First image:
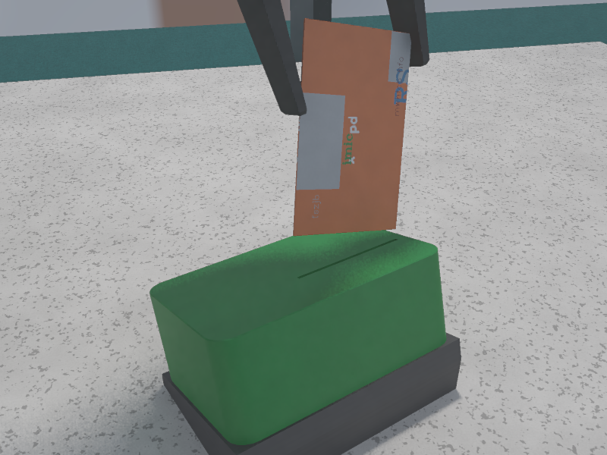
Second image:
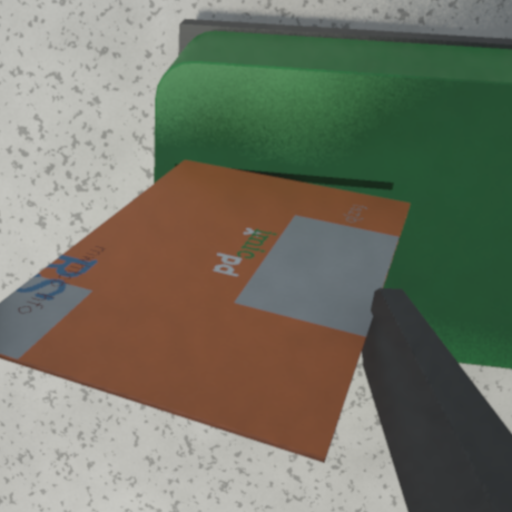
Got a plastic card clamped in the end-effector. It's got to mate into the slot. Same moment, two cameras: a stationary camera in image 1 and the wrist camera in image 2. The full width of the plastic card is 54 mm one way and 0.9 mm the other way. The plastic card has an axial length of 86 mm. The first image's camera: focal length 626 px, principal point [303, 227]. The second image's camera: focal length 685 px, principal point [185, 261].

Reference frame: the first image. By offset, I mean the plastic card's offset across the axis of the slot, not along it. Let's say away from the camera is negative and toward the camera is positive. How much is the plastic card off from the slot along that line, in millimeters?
+4.5 mm

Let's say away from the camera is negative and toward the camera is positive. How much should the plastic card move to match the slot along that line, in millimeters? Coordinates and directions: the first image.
-4.5 mm

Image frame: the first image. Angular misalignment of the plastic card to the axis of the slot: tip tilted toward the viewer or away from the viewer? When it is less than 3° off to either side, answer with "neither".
toward

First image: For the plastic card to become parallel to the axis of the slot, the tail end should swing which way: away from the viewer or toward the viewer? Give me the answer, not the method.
toward

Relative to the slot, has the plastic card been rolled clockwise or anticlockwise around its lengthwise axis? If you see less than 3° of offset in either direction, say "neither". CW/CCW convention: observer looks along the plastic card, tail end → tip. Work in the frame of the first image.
neither

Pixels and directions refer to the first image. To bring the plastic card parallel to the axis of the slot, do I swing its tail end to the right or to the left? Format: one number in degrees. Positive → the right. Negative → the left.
-12

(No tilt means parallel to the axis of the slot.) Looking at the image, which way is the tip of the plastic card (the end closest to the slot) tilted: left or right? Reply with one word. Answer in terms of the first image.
left
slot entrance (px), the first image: [349, 257]
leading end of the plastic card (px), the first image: [346, 232]
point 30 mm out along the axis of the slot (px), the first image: [340, 193]
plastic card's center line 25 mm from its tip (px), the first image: [350, 175]
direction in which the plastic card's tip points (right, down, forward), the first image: [-0.05, 0.98, 0.18]
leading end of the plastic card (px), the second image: [291, 181]
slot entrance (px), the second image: [282, 176]
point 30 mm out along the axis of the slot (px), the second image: [278, 225]
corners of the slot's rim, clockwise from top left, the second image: [175, 163], [392, 182], [391, 190], [175, 171]
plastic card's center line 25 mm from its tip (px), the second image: [259, 221]
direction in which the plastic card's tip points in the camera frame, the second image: [0.39, -0.42, 0.82]
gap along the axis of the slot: 13.5 mm
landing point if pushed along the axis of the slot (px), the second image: [292, 162]
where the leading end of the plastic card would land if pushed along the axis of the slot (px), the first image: [351, 261]

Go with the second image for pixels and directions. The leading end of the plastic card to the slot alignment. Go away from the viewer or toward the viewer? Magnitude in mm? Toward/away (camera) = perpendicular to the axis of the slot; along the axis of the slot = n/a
3.8 mm away

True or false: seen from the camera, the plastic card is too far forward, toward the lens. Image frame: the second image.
True

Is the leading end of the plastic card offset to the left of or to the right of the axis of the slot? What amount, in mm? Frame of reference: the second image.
2.4 mm right

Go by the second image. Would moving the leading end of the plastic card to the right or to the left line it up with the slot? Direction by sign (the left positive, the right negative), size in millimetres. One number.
2.4
